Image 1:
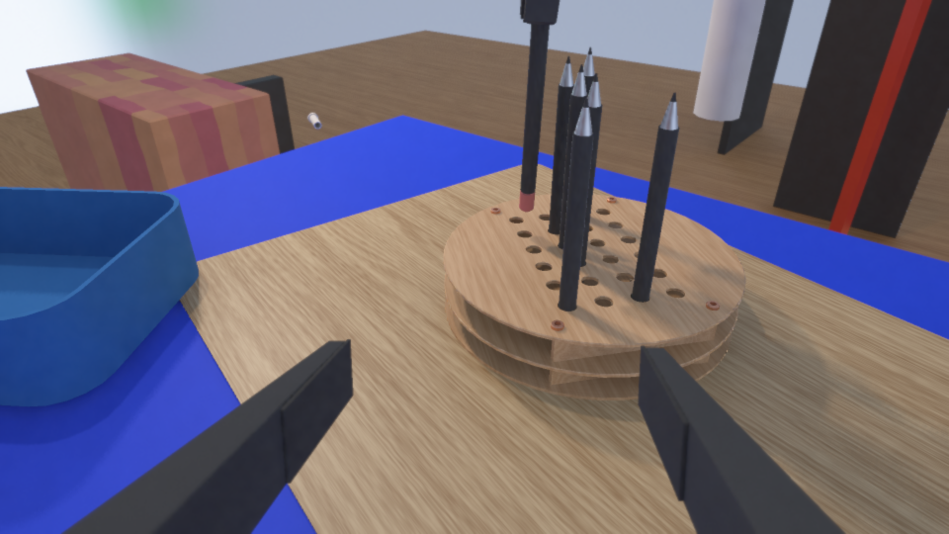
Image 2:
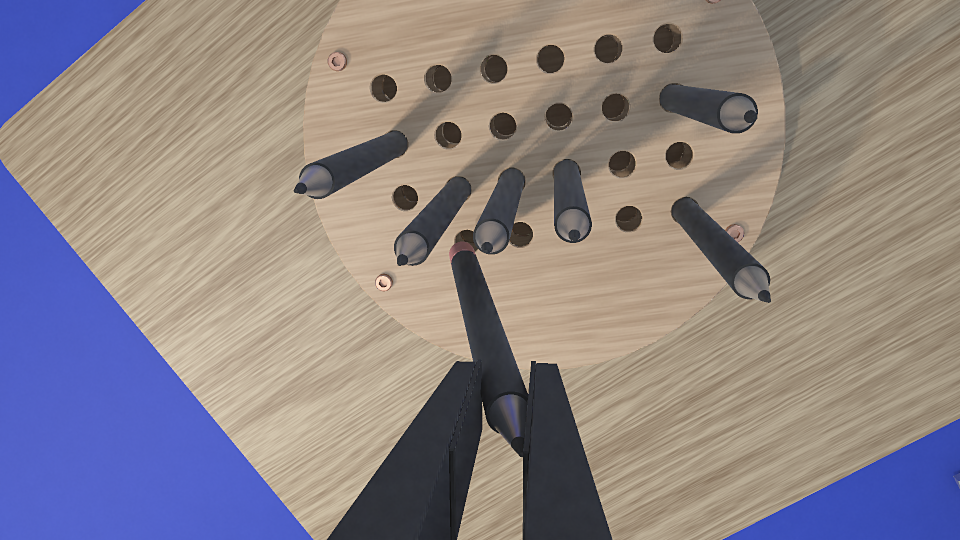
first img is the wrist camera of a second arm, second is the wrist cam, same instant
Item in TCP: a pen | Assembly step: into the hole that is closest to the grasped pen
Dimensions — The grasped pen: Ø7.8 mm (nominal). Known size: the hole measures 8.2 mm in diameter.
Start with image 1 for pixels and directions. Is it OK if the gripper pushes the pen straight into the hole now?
Not yet. Swing the pen's tail end 11° away from the camera, pivoting on its leading end. Then push it straight in.
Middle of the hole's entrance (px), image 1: x=525, y=234
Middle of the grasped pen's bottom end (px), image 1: x=526, y=208
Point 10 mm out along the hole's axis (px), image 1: x=525, y=217
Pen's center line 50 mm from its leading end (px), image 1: x=532, y=122
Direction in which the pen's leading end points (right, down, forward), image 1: [0.00, 0.74, 0.67]
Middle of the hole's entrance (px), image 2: x=467, y=242
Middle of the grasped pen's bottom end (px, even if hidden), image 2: x=461, y=253
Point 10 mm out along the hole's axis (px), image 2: x=463, y=249
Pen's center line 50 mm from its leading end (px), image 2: x=477, y=304
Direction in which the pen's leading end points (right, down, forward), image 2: [-0.10, -0.26, 0.96]
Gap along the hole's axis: 1.50 cm
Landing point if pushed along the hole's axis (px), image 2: x=467, y=242
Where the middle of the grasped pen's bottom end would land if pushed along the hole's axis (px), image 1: x=525, y=234
